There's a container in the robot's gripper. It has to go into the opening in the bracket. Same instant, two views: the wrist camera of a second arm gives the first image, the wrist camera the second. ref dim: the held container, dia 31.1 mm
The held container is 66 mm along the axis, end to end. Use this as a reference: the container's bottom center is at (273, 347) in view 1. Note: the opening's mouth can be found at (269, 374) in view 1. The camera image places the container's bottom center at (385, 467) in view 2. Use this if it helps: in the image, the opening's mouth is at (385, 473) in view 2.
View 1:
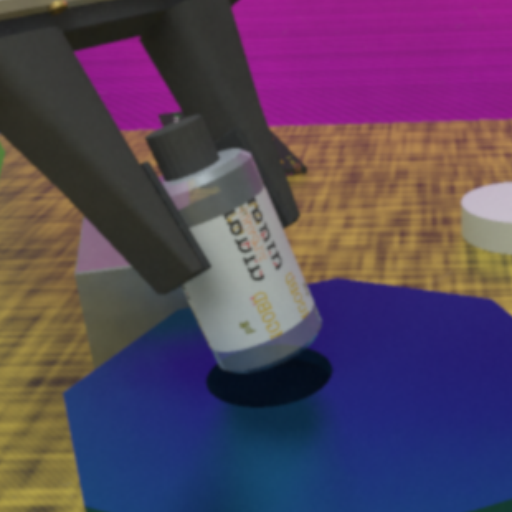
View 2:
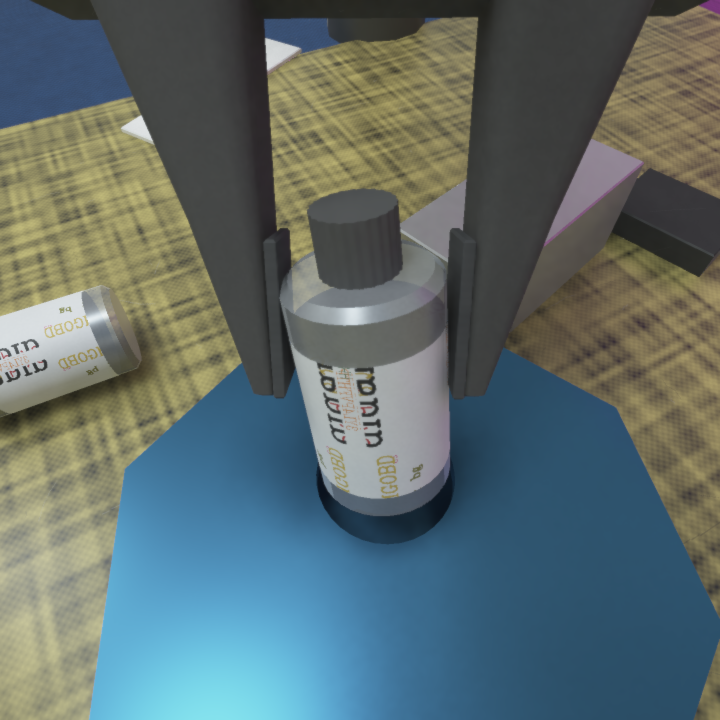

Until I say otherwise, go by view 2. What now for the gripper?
Swing the container's top 7.5 degrees right and 16.3 degrees toward the camera, pivoting on its bottom. Move the container 2.5 mm away from the camera. Then guide it straight in.
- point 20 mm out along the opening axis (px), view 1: (262, 312)
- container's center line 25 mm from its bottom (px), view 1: (237, 269)
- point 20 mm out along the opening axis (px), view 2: (387, 438)
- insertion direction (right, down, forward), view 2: [0.01, 0.59, 0.81]
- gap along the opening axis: 9.5 mm
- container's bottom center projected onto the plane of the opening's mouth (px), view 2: (384, 482)
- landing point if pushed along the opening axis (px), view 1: (276, 376)
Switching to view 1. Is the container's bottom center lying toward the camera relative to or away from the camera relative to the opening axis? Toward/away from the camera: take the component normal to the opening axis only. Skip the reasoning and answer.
toward
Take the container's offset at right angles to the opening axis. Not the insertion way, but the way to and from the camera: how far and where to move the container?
1.8 mm farther from the camera
